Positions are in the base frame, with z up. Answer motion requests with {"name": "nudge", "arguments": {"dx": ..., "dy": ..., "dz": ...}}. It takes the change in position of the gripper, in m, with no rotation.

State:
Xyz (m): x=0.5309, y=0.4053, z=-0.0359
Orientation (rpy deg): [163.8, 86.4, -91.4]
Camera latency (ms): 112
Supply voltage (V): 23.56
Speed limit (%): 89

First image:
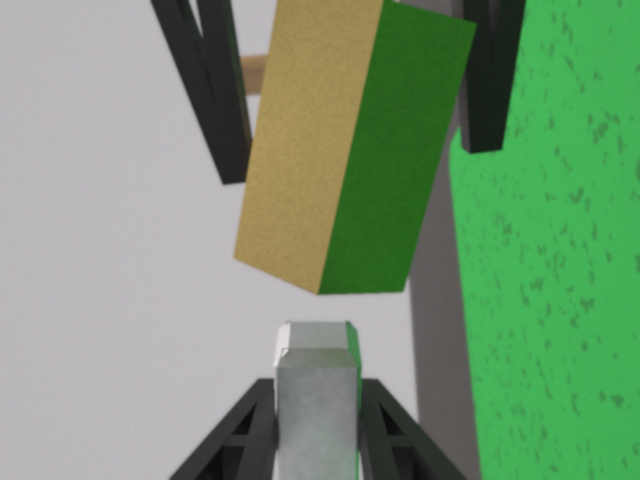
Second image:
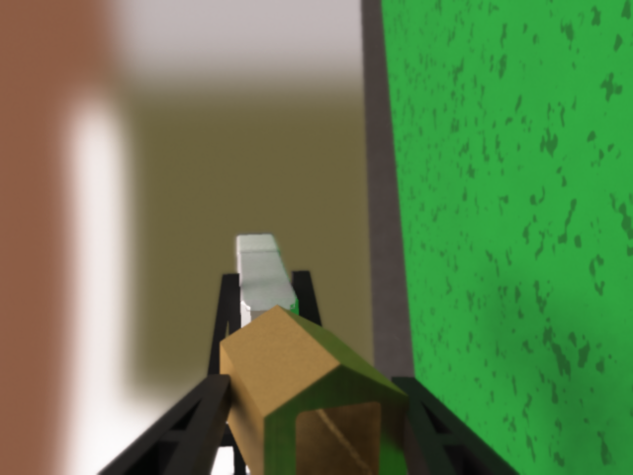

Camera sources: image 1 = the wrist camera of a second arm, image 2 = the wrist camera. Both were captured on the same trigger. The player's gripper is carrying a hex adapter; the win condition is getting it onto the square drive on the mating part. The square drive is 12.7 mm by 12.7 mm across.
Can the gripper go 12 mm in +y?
{"name": "nudge", "arguments": {"dx": 0.0000, "dy": 0.0120, "dz": 0.0000}}
